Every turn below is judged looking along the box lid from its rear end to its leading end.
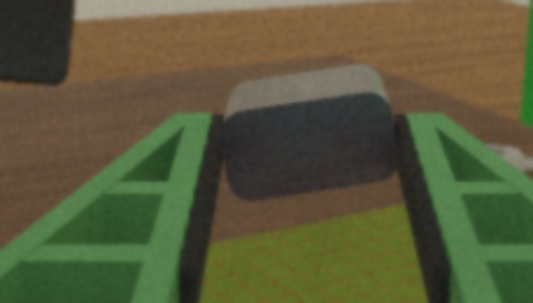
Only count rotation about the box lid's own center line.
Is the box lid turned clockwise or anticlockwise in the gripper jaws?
anticlockwise
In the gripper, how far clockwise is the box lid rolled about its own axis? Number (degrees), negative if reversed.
-9
